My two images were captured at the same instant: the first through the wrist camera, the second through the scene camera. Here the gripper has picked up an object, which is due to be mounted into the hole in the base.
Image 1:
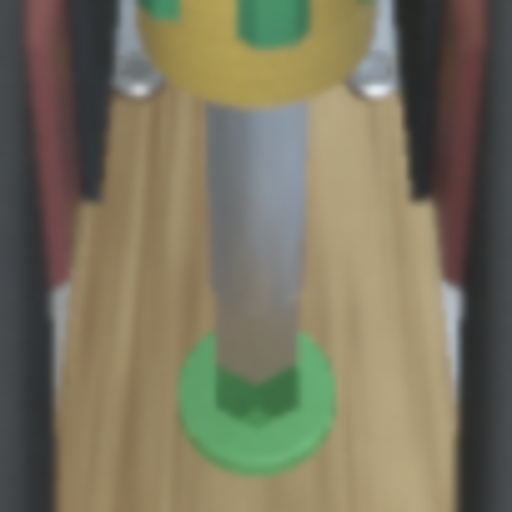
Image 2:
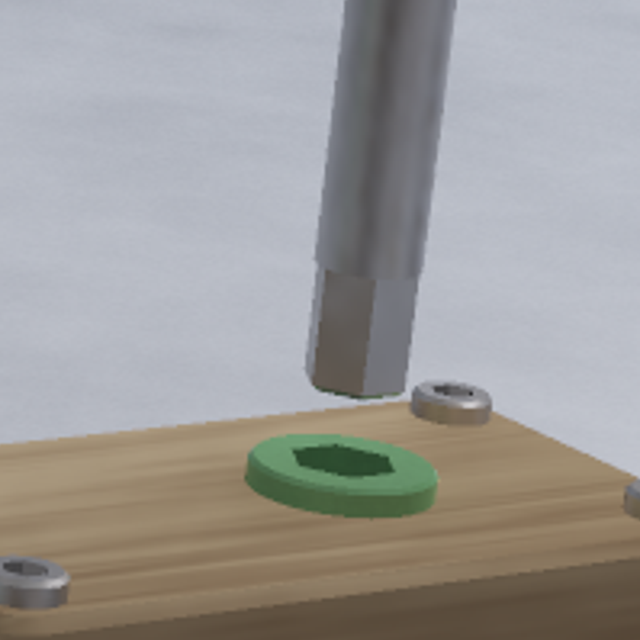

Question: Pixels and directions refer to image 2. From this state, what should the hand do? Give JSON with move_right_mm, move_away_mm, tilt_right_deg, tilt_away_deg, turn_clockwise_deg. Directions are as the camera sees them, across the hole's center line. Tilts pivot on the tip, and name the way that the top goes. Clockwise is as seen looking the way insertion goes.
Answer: {"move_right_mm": -0.1, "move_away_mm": -0.1, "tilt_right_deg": 0, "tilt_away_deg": 0, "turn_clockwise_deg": 0}
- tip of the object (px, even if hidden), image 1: [256, 345]
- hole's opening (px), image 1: [256, 385]
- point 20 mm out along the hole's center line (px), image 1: [256, 245]
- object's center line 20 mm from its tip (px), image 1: [256, 200]
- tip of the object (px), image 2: [353, 386]
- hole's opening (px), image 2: [343, 461]
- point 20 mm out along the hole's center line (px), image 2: [373, 217]
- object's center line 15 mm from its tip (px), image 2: [376, 203]
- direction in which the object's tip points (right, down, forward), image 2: [-0.09, 0.95, 0.30]
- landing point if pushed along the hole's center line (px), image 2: [344, 460]
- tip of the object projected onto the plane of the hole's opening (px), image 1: [257, 386]
